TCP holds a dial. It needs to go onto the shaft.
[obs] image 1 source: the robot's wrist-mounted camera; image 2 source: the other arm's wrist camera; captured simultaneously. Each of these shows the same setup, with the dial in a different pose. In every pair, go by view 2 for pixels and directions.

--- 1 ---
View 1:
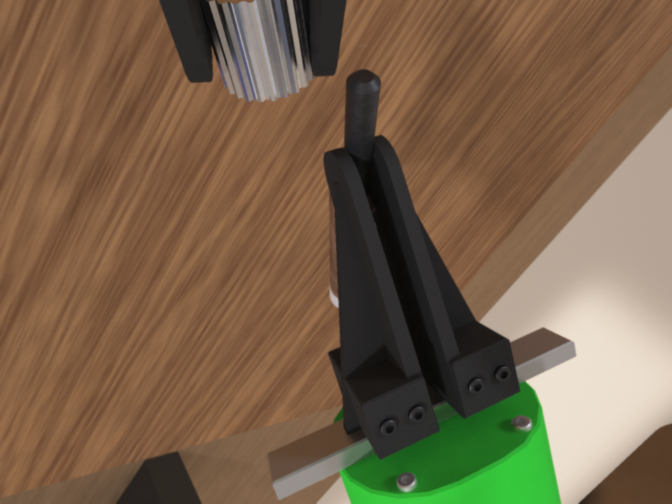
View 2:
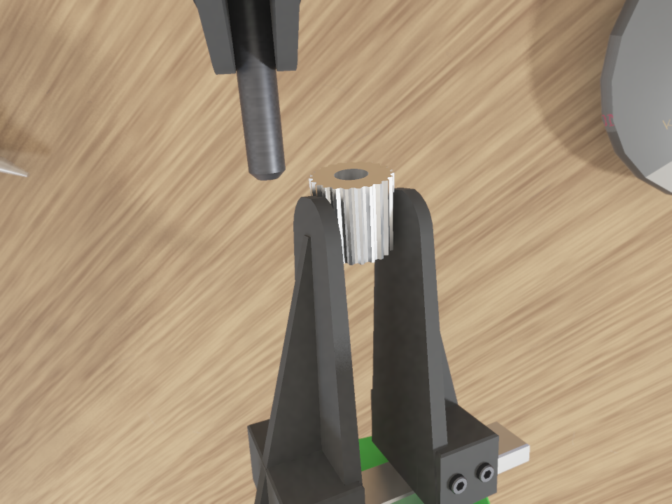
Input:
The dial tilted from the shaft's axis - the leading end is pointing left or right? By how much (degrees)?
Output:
1.2° left
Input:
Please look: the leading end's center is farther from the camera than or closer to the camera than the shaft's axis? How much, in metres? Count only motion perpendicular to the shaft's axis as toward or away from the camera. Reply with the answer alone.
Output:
0.0077 m farther
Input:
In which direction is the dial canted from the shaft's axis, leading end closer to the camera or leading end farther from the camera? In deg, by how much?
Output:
9.0° closer
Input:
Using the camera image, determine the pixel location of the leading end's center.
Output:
(351, 174)

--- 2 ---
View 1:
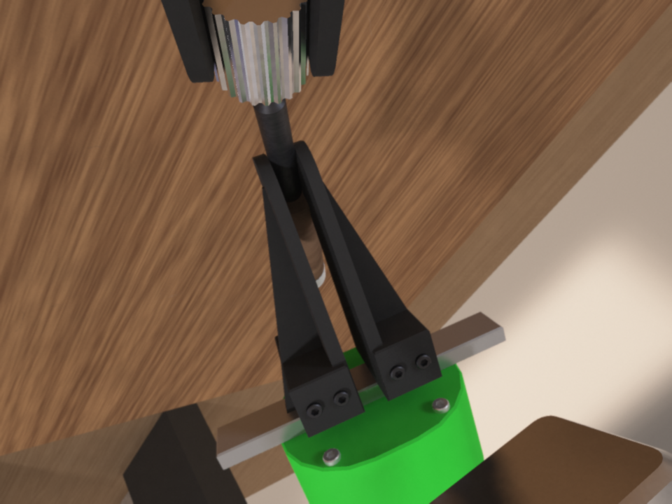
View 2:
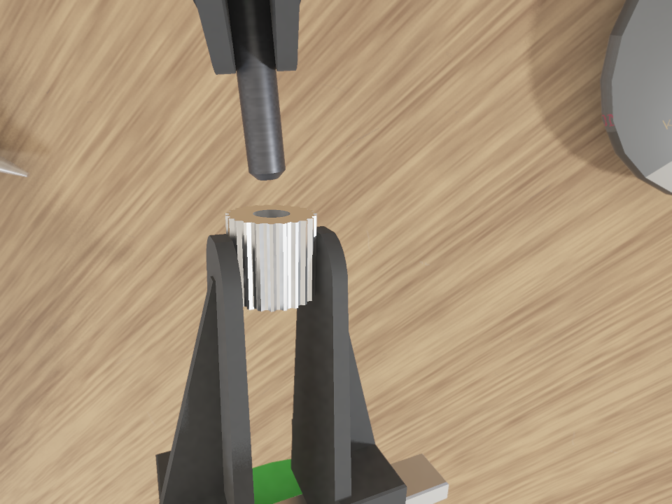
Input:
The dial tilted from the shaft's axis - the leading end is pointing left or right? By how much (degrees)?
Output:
5.3° right
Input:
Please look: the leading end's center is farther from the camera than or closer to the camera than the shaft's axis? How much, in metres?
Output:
0.0000 m
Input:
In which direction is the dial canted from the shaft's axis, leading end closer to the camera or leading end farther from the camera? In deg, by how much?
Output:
1.4° farther
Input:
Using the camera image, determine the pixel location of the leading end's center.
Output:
(271, 213)

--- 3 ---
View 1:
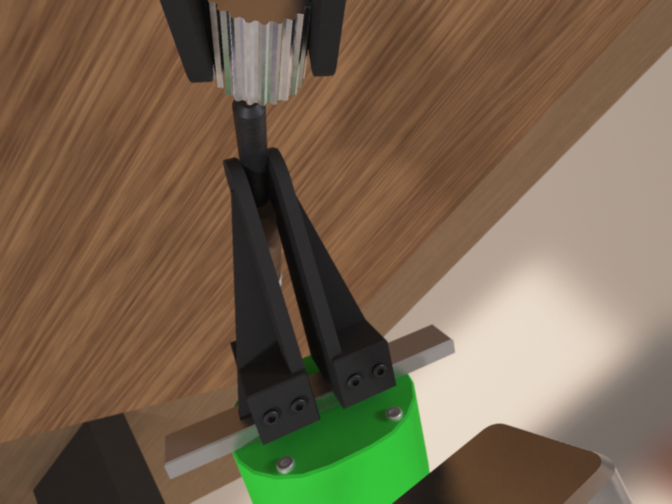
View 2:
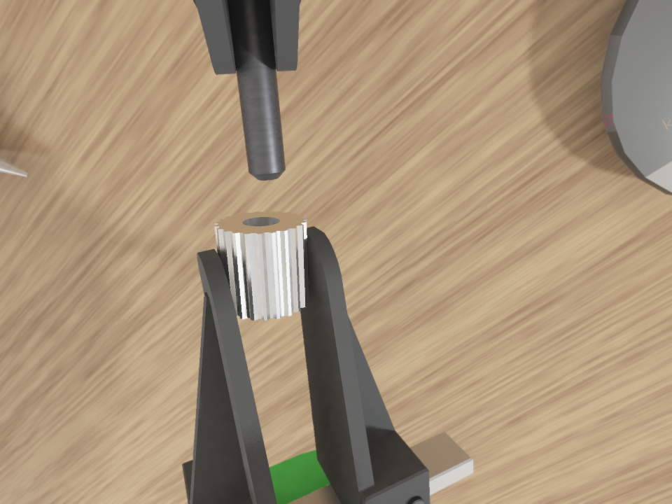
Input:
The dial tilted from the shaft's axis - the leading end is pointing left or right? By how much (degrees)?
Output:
2.8° right
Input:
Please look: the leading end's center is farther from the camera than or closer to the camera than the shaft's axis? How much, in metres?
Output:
0.0006 m closer
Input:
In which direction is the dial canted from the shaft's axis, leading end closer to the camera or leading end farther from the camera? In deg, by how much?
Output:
0.5° farther
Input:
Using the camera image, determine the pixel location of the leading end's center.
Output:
(261, 221)

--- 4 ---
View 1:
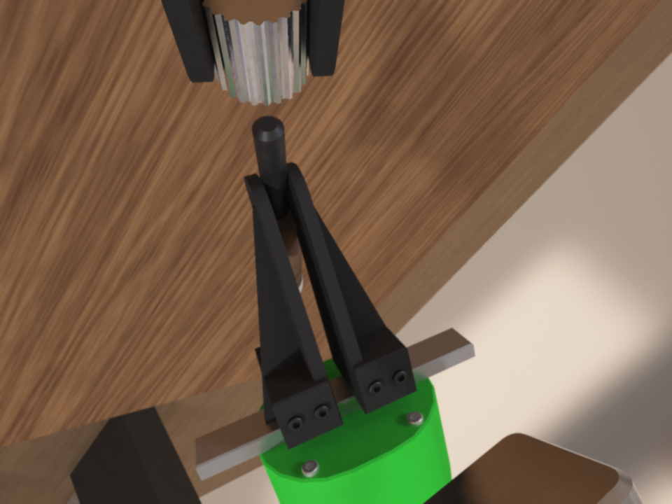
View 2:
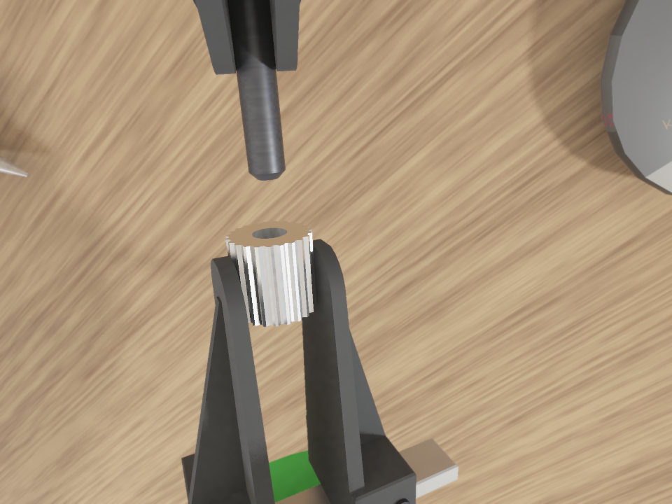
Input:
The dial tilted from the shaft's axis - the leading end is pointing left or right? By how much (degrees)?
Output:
0.6° right
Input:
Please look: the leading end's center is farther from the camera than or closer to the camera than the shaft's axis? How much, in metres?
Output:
0.0033 m farther
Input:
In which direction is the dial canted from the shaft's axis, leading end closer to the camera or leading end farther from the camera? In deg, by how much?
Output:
0.8° closer
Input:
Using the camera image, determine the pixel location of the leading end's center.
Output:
(269, 233)

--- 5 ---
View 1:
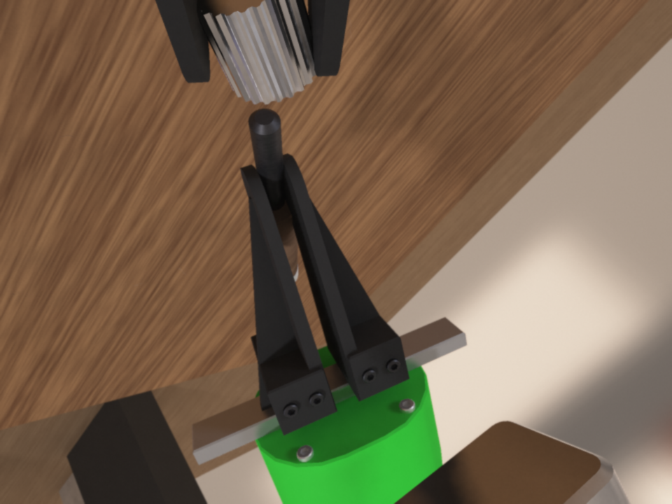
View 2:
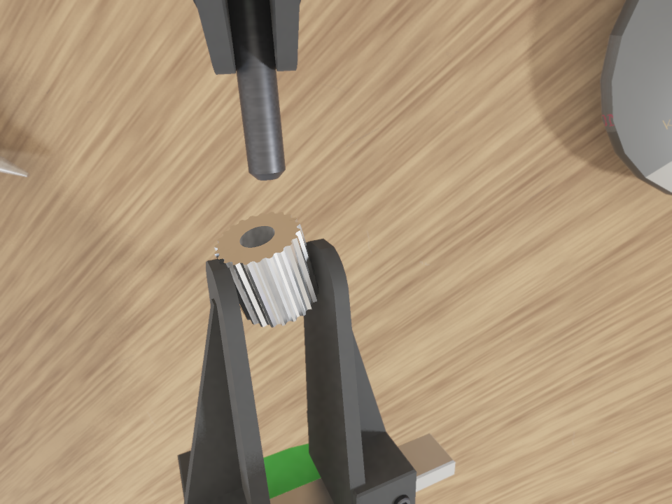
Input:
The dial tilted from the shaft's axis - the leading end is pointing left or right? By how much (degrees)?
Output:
11.8° left
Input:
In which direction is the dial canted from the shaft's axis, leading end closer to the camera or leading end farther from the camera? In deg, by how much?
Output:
15.4° closer
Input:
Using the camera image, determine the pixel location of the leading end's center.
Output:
(257, 236)
